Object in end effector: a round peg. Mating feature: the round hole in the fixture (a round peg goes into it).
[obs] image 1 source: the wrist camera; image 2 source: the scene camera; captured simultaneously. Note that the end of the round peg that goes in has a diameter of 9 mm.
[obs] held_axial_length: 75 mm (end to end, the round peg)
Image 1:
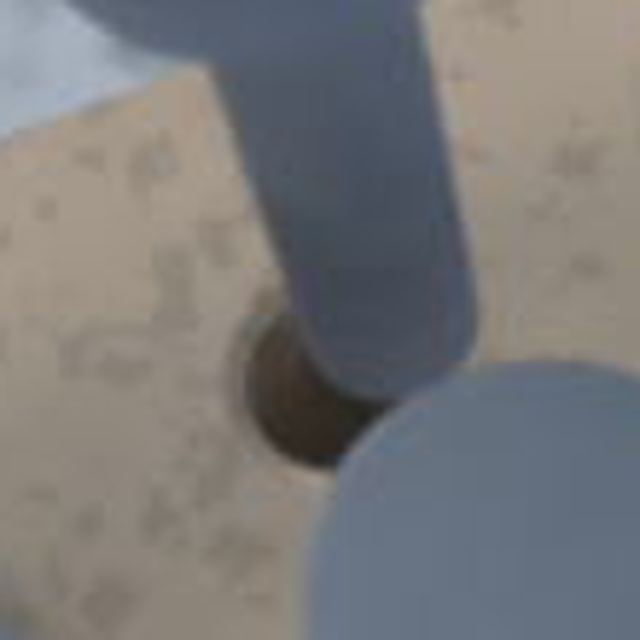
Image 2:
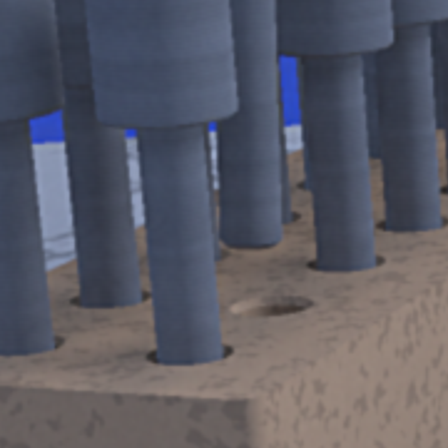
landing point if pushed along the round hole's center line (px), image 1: (395, 378)
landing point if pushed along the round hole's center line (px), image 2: (256, 310)
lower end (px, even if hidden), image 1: (391, 321)
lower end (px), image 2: (251, 245)
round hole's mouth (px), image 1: (339, 376)
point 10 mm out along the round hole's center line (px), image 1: (332, 317)
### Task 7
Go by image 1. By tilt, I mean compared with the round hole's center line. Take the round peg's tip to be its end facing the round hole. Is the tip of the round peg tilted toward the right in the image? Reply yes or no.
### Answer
yes
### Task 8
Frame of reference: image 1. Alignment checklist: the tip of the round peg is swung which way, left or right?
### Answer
right
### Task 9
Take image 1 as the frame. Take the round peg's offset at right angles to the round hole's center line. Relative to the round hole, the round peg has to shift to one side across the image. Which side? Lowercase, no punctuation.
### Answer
left
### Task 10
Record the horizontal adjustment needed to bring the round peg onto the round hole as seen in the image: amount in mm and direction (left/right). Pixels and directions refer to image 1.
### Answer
3 mm left
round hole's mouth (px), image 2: (272, 306)
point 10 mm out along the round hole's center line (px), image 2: (266, 238)
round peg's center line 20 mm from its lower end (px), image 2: (246, 105)
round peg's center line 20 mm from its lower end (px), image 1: (353, 183)
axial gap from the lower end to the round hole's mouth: 10 mm
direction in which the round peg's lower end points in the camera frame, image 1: [0.12, 0.25, 0.96]
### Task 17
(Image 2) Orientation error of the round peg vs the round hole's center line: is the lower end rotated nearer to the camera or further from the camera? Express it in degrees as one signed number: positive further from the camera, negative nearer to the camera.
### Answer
-2
